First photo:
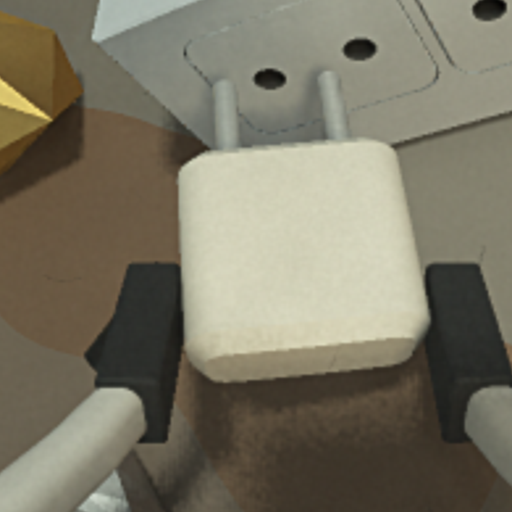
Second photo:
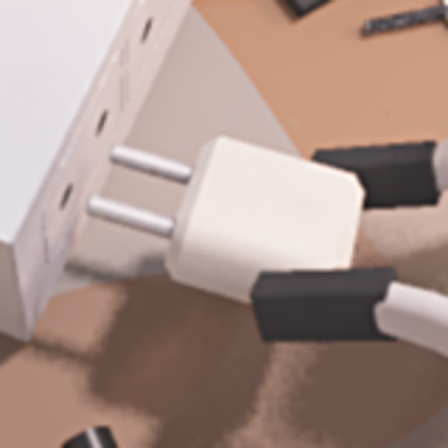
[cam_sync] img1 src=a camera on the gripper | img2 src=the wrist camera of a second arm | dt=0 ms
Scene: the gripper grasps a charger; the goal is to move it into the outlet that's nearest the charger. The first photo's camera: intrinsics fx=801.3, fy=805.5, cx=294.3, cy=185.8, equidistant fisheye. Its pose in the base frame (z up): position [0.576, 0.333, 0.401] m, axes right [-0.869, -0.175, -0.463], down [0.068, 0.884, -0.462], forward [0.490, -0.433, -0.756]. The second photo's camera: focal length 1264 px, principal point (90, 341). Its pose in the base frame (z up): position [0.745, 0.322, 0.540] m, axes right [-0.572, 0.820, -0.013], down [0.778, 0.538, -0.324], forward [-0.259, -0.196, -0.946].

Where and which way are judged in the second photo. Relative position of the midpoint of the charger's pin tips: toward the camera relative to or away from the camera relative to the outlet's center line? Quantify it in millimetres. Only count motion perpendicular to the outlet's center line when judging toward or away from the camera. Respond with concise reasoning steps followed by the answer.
The second photo: leading end at (99, 177), outlet at (84, 159)
The first photo: leading end at (276, 81), outlet at (313, 64)
Let g be the gap along the axis, d the offset away from the second photo's camera, and s the offset downward in the second photo
s ≈ 2.3 mm
In the second photo it looks 4.4 mm out along the axis: 0.98 g + 0.2 d = 4.4
In the first photo it looks -6.9 mm across the axis (right is positive): 0.77 d - 0.64 s = -6.9
Solving: g = 5.9 mm, d = -7.0 mm
Answer: Toward, 7.0 mm
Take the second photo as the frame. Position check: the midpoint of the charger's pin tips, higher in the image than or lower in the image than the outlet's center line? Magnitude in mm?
Lower, 2.3 mm
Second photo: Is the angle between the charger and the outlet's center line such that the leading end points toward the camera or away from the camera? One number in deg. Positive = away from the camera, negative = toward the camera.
-4
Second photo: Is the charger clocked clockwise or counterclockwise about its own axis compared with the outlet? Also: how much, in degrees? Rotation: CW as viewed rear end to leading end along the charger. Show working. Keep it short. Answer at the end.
Across its leading end, its midline runs from (98, 185) to (101, 169)
Matched to the outlet, that would run from (99, 182) to (100, 173)
So it's rolled about 28° clockwise
Answer: Clockwise, 28°
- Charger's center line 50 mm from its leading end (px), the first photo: (308, 340)
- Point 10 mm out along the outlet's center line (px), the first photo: (314, 107)
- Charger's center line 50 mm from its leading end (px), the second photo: (331, 246)
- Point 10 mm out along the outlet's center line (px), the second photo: (126, 176)
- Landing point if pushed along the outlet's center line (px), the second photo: (74, 167)
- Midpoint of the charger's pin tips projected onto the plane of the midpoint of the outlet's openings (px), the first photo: (276, 56)
